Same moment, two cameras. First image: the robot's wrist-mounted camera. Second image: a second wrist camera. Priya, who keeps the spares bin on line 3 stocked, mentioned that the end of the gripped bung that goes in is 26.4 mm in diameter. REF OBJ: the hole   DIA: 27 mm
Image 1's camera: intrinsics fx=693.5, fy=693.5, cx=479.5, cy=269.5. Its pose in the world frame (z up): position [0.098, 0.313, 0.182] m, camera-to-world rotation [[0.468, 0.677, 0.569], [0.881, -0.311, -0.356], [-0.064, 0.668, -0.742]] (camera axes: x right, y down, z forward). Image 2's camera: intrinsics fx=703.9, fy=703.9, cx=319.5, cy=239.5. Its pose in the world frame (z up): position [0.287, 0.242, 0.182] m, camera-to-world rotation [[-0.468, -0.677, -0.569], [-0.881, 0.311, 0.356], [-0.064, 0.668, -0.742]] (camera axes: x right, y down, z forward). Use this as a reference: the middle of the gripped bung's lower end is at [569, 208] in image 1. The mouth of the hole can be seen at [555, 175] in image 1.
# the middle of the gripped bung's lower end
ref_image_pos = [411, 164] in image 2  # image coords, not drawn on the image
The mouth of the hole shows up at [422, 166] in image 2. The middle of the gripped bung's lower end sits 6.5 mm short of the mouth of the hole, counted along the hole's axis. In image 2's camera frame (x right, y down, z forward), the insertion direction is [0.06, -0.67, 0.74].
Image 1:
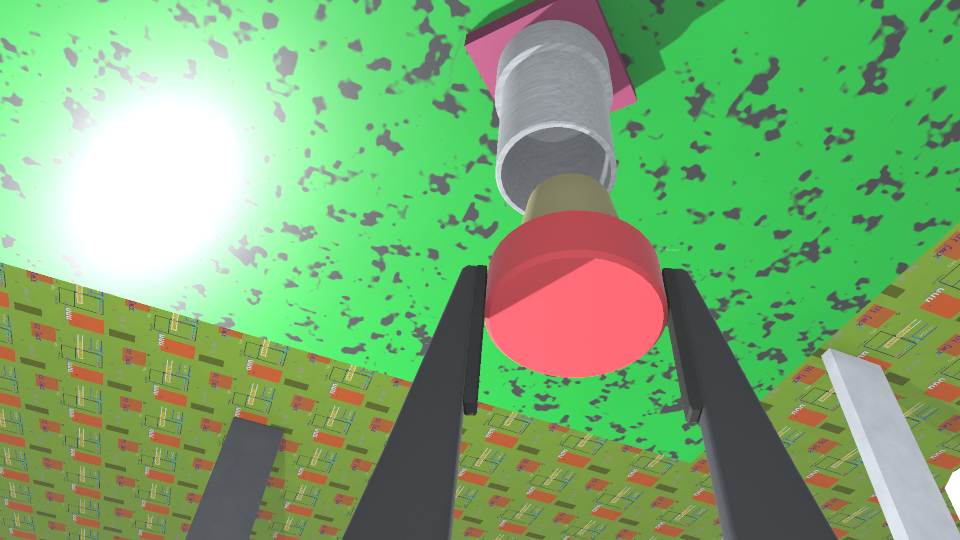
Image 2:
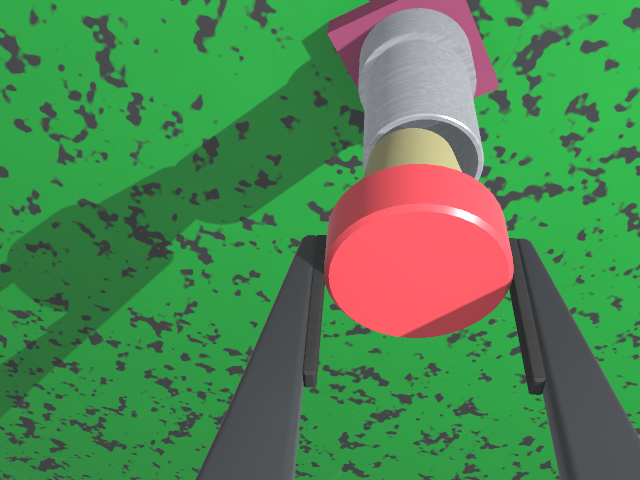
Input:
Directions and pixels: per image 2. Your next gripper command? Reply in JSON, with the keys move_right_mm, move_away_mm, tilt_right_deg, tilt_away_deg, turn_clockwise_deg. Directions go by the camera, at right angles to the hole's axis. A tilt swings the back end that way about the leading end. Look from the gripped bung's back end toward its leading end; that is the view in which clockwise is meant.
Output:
{"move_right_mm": 2.8, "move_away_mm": 5.5, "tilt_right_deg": 0, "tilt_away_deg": 0, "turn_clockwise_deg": 0}
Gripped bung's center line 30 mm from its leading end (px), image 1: [573, 293]
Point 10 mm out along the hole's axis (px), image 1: [556, 199]
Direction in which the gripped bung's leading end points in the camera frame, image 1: [0.06, -0.67, 0.74]
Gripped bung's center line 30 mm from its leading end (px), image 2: [415, 250]
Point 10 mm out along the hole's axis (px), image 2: [424, 190]
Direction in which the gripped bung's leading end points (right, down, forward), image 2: [0.06, -0.67, 0.74]
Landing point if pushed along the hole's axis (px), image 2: [410, 148]
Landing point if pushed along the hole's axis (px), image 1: [568, 192]

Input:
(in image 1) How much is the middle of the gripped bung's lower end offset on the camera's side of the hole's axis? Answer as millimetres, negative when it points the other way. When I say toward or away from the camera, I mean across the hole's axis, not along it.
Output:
-5.4

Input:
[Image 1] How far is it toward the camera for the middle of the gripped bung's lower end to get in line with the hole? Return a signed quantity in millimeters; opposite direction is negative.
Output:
+5.4
